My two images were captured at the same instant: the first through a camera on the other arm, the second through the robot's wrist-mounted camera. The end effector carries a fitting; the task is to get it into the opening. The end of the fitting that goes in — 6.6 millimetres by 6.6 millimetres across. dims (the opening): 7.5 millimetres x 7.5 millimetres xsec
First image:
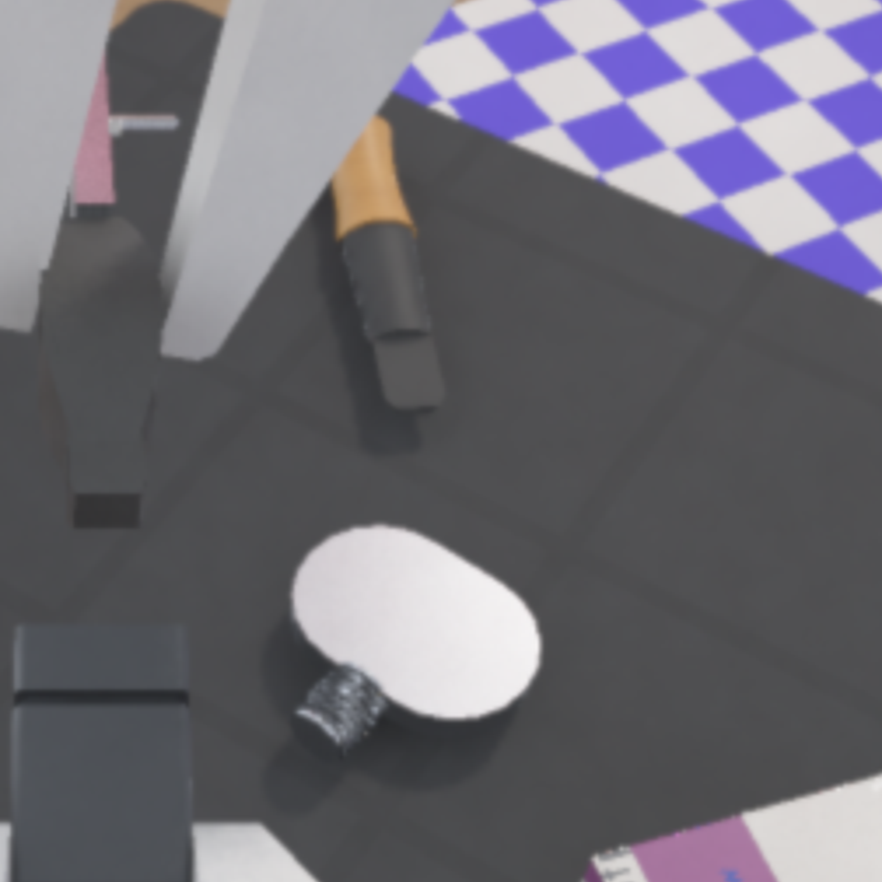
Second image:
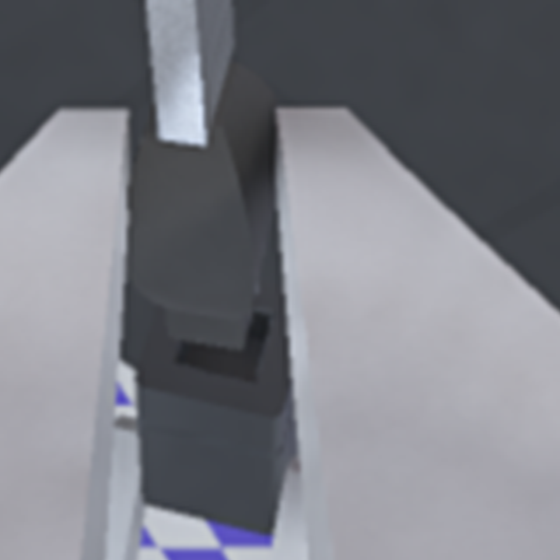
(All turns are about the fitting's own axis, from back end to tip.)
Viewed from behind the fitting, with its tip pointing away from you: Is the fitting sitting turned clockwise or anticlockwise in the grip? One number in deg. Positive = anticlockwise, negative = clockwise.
-13.0

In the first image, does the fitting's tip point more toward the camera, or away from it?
toward

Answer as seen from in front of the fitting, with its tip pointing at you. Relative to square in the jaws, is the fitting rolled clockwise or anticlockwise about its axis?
anticlockwise

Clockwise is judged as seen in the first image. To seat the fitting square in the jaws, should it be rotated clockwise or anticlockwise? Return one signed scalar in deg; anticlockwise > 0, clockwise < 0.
-13.0
